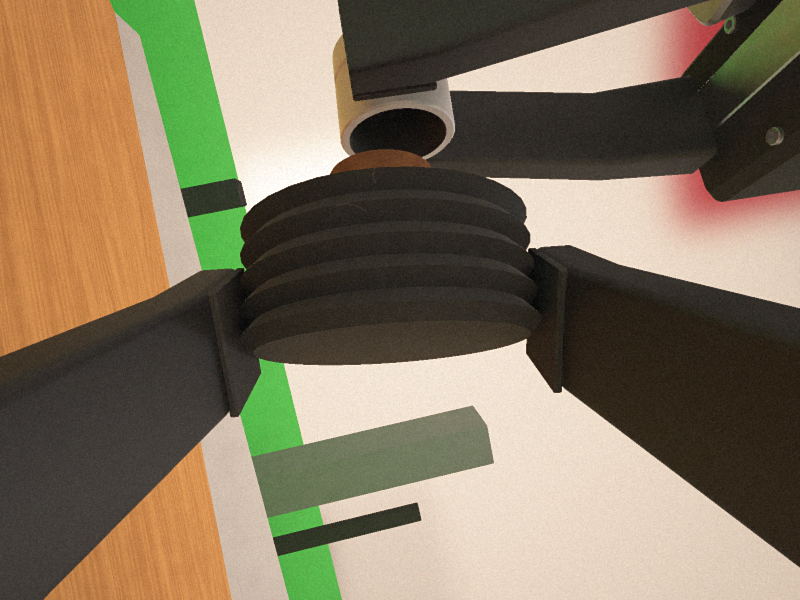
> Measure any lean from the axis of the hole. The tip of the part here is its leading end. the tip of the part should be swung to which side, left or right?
left

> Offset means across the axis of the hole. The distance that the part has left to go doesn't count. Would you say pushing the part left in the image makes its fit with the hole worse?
Yes

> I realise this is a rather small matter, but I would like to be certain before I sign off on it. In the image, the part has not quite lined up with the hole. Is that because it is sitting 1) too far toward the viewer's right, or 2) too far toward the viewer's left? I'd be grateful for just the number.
2

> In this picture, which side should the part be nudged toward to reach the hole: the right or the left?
It should be nudged toward the right.

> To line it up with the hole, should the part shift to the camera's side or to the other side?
the other side

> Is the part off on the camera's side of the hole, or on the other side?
the camera's side
